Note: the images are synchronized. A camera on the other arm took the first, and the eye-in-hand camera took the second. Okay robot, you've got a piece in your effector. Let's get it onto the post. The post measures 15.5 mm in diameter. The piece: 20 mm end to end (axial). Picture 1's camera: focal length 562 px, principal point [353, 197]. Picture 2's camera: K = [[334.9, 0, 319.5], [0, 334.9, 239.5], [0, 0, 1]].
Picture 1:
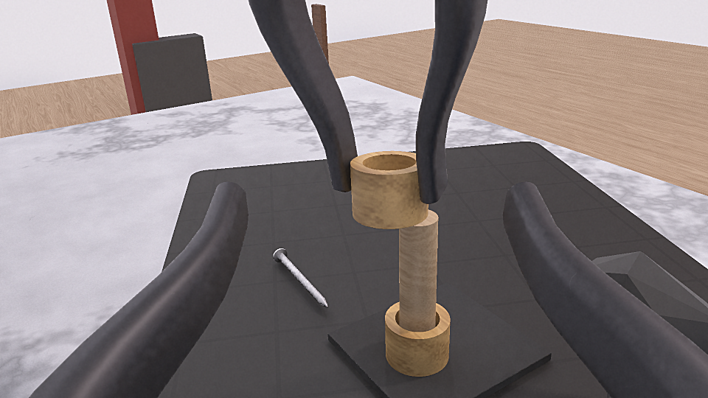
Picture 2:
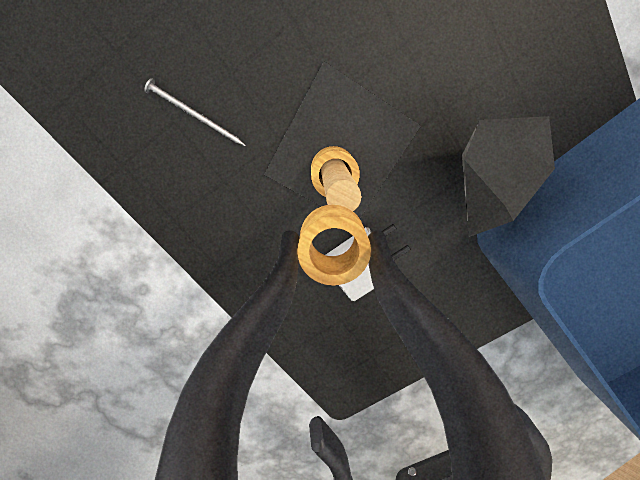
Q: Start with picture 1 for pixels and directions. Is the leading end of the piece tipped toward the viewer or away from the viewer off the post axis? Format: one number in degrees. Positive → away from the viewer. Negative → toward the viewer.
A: -4

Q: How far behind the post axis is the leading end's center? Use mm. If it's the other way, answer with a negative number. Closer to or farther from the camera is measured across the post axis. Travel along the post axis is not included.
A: -12.0

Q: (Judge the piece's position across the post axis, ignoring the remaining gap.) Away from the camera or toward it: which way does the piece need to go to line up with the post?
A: away

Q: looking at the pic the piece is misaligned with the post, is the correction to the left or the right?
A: to the right
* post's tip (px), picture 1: [418, 217]
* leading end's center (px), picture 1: [390, 214]
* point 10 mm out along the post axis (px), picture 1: [418, 194]
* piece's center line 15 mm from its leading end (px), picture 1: [389, 175]
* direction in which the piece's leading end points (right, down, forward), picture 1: [0.04, 0.93, 0.36]
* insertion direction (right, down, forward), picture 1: [0.04, 0.90, 0.42]
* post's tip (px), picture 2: [343, 197]
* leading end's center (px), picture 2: [332, 235]
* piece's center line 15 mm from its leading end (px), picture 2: [333, 247]
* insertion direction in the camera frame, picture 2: [-0.03, -0.38, 0.93]
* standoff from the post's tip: 7.4 mm
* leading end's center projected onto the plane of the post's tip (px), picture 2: [331, 229]
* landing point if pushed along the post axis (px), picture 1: [390, 231]

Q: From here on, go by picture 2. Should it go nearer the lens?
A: Yes

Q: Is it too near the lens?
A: No
